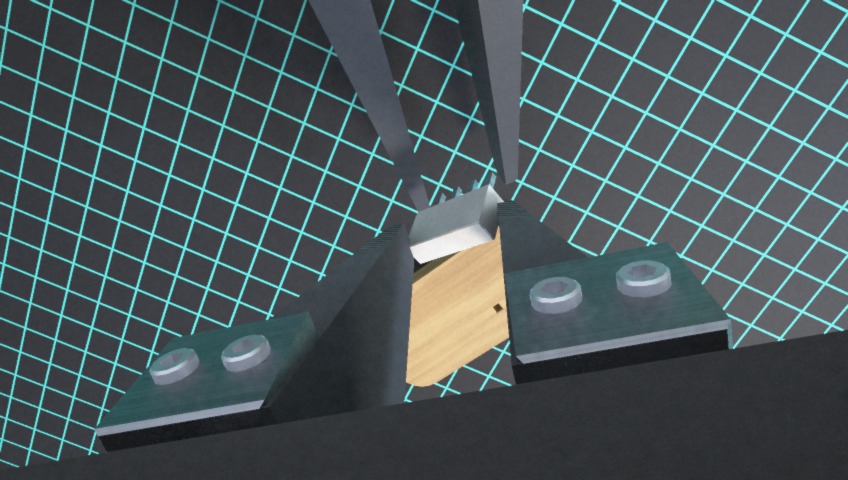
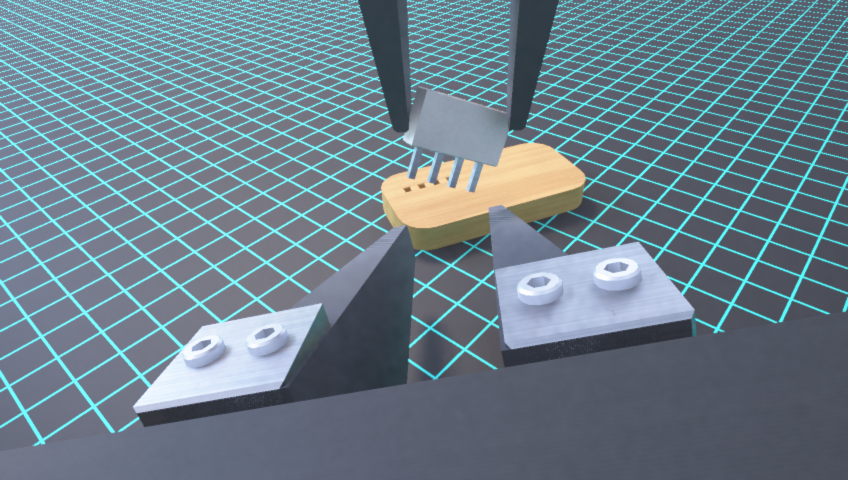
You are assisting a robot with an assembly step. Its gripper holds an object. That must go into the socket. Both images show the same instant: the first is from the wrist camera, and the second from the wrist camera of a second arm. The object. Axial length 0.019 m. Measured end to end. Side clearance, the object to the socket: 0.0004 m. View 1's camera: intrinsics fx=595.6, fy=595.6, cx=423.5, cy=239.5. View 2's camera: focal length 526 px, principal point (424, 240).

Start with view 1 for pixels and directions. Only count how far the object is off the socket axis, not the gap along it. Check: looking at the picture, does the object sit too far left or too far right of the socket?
Too far left
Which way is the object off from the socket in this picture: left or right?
left
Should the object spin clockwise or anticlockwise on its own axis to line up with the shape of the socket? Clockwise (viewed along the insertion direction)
Anticlockwise
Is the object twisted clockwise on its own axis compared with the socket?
Yes
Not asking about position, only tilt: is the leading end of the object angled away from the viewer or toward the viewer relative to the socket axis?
Toward
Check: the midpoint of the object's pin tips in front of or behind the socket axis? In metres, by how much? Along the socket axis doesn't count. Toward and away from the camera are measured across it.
In front, 0.0465 m
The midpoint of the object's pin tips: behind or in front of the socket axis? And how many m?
In front, 0.0465 m
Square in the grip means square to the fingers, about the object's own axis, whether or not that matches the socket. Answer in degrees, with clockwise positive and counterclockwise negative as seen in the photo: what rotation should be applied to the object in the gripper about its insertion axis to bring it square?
+24°
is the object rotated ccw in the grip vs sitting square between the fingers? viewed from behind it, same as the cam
yes
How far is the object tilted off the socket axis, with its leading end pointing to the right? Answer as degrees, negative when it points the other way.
15
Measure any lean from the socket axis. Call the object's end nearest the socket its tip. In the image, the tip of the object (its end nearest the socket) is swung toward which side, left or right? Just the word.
right
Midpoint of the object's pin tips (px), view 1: (466, 186)
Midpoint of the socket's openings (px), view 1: (517, 295)
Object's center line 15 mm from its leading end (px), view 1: (452, 230)
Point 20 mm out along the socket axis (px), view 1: (522, 328)
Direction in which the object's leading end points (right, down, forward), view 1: [0.26, -0.73, 0.63]
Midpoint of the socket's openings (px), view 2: (429, 184)
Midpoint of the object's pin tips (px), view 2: (441, 184)
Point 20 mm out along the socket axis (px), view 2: (427, 129)
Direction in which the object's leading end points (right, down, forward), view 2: [-0.28, 0.92, 0.27]
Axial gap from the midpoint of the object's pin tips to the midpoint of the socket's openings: 0.0296 m
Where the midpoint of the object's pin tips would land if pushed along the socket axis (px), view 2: (444, 280)
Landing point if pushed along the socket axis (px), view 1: (466, 156)
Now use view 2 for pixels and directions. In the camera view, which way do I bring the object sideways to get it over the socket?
To the left
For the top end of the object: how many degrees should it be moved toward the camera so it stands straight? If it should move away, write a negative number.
+22°
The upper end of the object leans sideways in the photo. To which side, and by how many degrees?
Right, 19°
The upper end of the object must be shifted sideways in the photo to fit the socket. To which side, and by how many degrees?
Left, 19°
